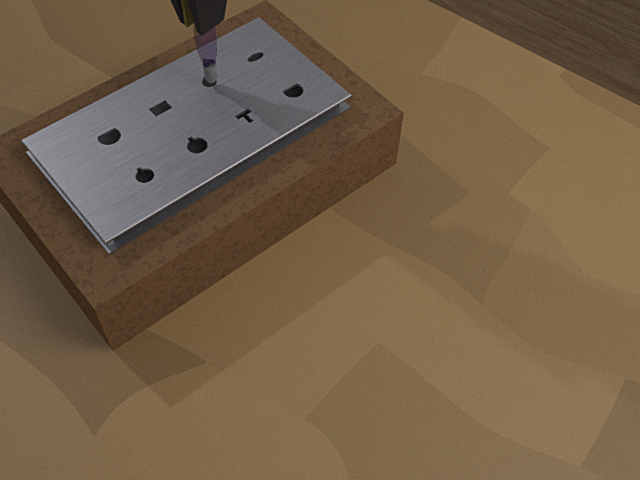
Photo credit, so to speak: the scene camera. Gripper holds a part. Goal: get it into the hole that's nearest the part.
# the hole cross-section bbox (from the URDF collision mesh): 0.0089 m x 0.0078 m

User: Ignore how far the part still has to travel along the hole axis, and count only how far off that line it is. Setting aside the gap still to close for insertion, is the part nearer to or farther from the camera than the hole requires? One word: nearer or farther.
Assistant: nearer
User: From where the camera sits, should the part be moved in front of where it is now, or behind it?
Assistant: behind
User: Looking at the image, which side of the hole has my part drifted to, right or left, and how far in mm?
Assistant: Right, 1.2 mm
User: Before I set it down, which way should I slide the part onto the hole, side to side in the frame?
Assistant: Left
